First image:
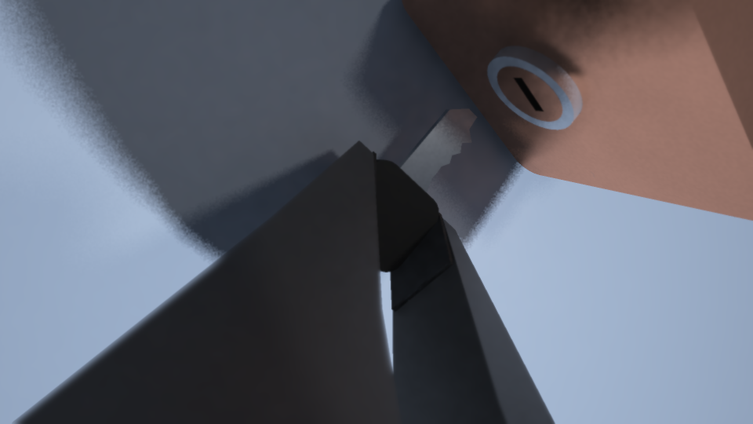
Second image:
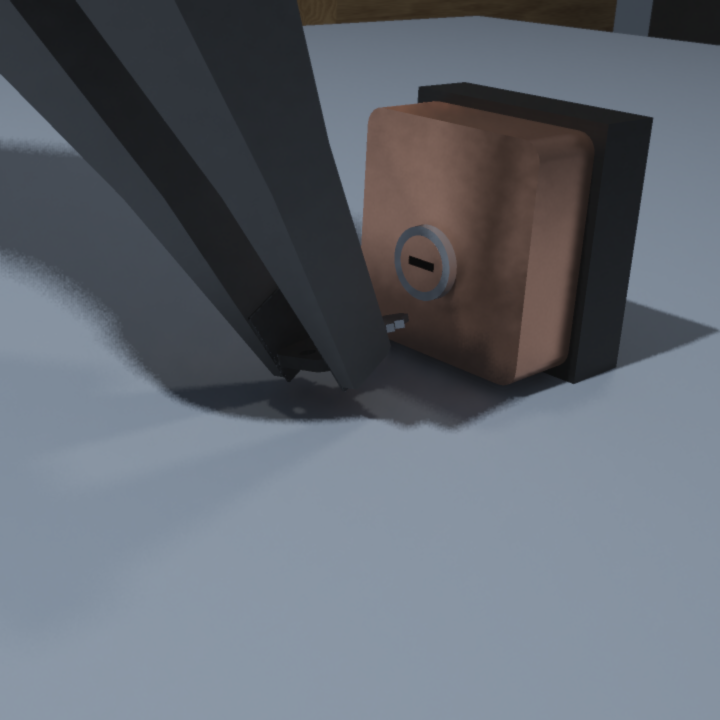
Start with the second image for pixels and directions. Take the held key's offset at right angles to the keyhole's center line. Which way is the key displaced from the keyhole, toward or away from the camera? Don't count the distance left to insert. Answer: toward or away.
away
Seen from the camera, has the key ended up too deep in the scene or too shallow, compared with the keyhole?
Too deep
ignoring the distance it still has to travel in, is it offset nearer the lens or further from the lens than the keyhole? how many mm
further from the lens, 5.3 mm
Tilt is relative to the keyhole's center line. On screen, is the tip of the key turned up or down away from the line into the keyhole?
up
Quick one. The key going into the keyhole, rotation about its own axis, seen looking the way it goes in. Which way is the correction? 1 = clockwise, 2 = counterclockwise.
1
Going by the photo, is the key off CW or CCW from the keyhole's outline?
It's off 12° CCW.
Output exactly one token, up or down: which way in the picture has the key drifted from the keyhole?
down
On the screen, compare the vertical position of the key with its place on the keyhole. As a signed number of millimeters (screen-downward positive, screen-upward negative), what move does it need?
-12.0 mm
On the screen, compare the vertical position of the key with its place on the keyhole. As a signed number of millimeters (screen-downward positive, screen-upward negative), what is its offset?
+12.0 mm
